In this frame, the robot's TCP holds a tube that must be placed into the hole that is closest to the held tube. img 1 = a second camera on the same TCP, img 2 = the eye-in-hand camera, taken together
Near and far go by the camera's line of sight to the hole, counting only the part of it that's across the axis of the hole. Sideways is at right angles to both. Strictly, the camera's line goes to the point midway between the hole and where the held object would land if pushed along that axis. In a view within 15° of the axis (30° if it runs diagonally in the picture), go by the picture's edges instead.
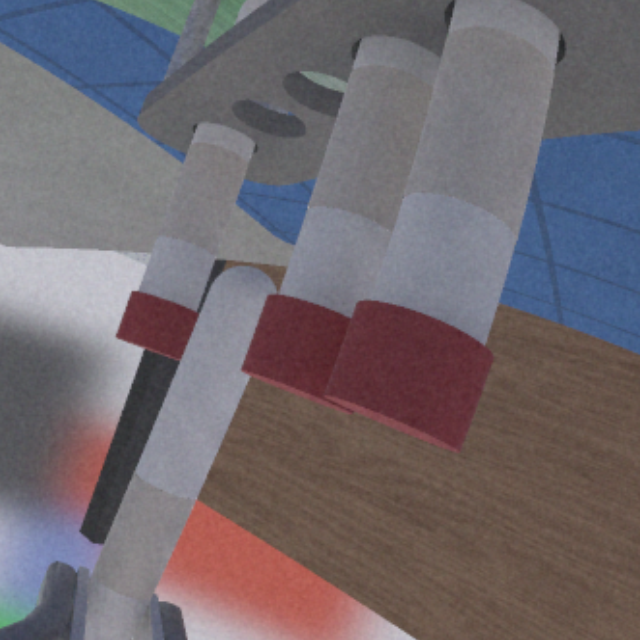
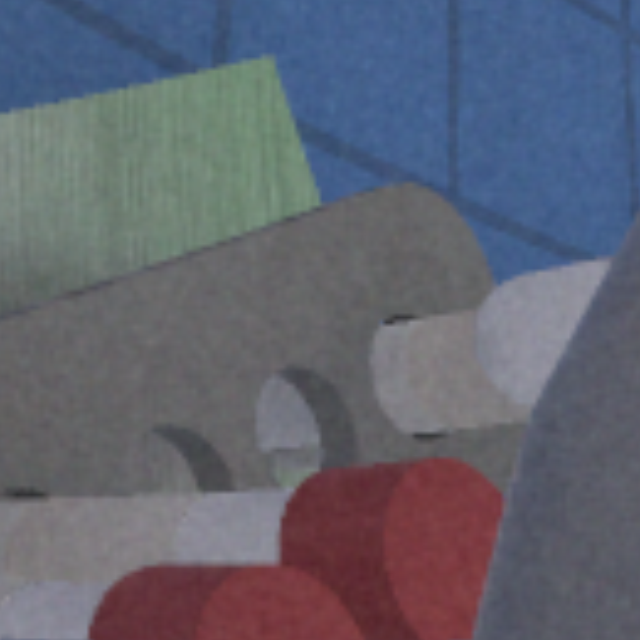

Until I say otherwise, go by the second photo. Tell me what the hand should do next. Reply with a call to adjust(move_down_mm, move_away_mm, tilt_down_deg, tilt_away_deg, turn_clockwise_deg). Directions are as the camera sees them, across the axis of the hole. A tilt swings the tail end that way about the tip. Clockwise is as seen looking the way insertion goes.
adjust(5.1, 2.7, 0, -5, 0)
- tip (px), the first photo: (256, 269)
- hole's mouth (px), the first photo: (269, 119)
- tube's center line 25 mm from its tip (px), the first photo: (195, 415)
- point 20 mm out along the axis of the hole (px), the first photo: (231, 229)
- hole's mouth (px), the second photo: (307, 435)
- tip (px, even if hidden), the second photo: (488, 350)
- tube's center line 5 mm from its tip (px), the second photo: (540, 341)
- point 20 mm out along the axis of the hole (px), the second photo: (481, 414)
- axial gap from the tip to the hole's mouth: 25 mm
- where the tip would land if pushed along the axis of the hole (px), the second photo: (273, 381)
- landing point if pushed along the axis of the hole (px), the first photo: (302, 133)

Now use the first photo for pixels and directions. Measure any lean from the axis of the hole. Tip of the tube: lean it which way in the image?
Left
